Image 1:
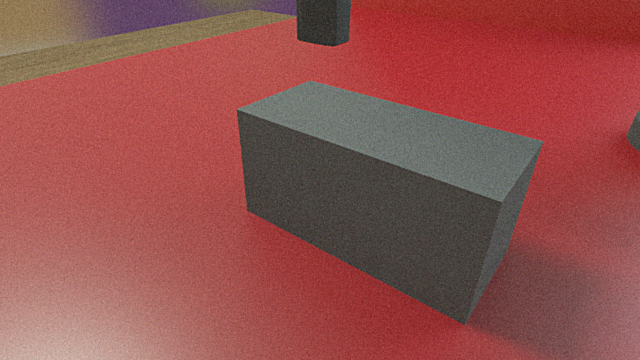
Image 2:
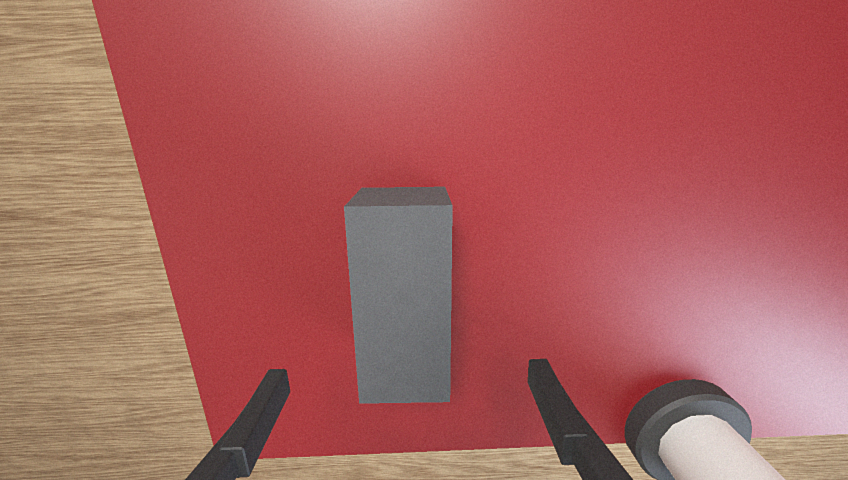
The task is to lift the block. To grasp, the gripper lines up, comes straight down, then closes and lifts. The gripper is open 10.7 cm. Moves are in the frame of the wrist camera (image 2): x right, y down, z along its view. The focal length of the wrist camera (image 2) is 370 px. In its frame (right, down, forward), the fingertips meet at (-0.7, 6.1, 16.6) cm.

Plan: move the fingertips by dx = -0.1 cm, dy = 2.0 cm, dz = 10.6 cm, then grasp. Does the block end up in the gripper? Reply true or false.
true

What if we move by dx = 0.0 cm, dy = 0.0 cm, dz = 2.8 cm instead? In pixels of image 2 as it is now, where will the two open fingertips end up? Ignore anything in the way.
(308, 360) and (512, 352)

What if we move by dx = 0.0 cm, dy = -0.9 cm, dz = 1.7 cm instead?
(301, 348) and (518, 340)
